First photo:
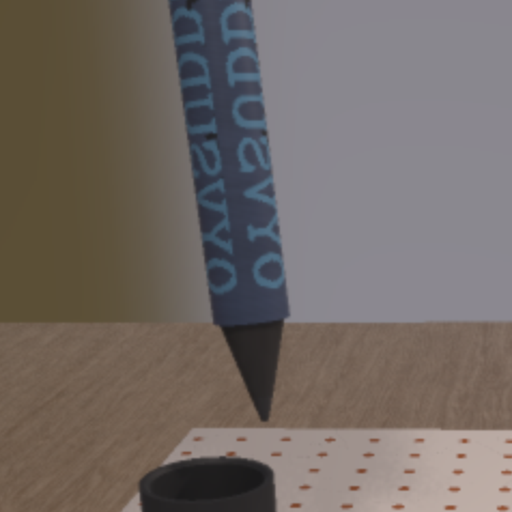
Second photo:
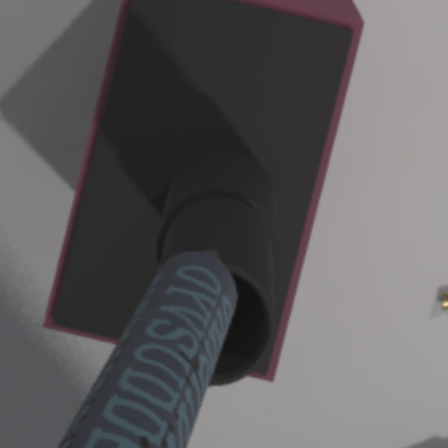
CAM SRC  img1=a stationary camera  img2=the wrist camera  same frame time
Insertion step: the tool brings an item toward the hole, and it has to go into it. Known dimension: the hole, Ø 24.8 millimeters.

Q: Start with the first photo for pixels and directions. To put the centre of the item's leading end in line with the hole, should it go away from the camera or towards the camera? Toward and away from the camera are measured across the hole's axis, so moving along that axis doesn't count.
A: Towards
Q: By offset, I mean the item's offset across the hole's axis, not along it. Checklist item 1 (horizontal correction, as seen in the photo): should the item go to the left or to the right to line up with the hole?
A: Left
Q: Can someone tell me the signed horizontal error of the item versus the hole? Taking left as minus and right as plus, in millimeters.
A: +13.8 mm
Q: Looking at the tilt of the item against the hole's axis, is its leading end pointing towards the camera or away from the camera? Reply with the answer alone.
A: Towards
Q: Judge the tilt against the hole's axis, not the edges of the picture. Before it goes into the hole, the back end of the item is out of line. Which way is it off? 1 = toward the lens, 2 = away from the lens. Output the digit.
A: 2
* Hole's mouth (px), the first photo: (206, 478)
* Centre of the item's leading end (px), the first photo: (265, 421)
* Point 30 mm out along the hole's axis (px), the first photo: (193, 342)
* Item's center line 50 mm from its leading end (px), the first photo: (235, 193)
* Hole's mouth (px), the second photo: (212, 324)
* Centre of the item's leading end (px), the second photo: (213, 252)
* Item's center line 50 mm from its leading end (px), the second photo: (165, 358)
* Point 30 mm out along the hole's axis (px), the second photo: (206, 401)
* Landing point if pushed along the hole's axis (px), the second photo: (214, 238)
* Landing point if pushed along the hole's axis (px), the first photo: (267, 452)
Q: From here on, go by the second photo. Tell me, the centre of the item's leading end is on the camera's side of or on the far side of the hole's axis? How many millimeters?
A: Camera's side, 20.1 mm
